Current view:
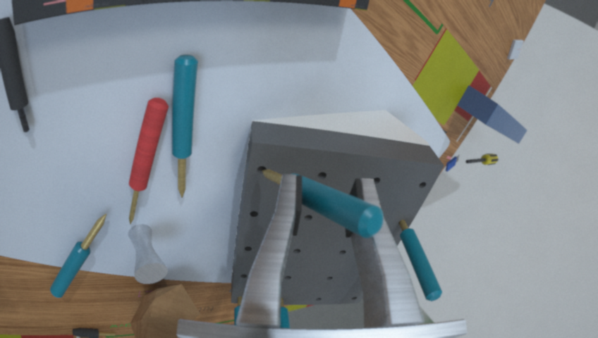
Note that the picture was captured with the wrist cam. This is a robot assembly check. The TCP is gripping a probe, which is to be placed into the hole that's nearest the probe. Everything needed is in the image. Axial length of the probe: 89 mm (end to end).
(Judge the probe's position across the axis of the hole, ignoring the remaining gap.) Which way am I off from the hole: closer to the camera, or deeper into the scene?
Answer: Closer to the camera.

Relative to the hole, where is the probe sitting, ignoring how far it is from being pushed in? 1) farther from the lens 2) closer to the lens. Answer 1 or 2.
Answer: 2

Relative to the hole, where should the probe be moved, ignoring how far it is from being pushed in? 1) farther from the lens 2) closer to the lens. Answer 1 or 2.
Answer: 1

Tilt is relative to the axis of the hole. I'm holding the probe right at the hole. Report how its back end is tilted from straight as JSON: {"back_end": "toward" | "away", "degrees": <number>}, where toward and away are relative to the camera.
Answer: {"back_end": "toward", "degrees": 24}

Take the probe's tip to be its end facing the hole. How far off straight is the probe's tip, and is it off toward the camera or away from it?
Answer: 24°, away from the camera

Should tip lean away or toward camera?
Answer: toward

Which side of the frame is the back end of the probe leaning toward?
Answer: Right

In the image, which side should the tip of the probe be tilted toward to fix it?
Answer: Right
